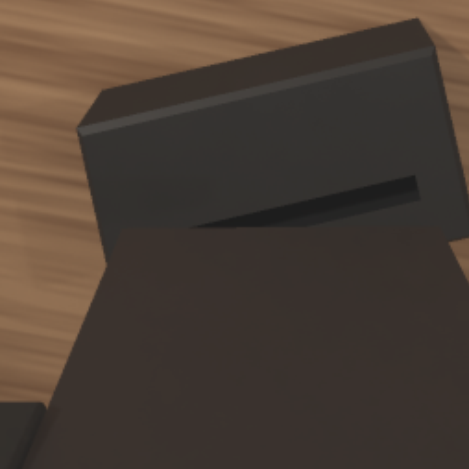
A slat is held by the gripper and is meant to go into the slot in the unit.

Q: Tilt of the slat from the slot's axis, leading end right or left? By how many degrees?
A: left, 2 deg

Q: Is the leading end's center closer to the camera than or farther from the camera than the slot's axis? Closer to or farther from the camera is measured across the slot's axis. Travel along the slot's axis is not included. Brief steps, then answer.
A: Leading end at (282, 243), slot at (299, 215)
Gap along the axis ≈ 44.0 mm
Pushed straight in, it lands at (284, 141)
Its miss has a component of 73.8 px closer to the camera
Scale that way ≈ 3.88 px/mm
Offset = 73.8 / 3.88 = 19.0 mm
Answer: closer

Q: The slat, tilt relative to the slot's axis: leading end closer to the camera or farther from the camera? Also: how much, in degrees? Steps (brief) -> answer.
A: If it were straight, the slat would be seen about 31° from end-on
It's seen about 25° from end-on
Its back end leans 31 - 25 = 6° closer to the camera, so its leading end points farther from the camera
Answer: farther, 6 deg

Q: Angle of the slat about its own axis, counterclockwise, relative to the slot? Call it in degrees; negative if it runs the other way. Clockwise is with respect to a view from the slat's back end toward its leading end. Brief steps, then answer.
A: Across its leading end, its midline runs from (121, 245) to (439, 242)
Matched to the slot, that would run from (124, 285) to (435, 203)
So it's rolled about 14° clockwise
Answer: -14

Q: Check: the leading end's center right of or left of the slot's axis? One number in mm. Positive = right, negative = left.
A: -3.8

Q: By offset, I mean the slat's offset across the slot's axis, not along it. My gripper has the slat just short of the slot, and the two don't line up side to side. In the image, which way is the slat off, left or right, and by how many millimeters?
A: Left, 3.8 mm

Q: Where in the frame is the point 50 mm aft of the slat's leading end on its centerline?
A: (291, 437)

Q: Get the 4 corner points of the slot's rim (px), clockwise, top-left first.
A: (176, 230), (415, 174), (420, 200), (182, 255)
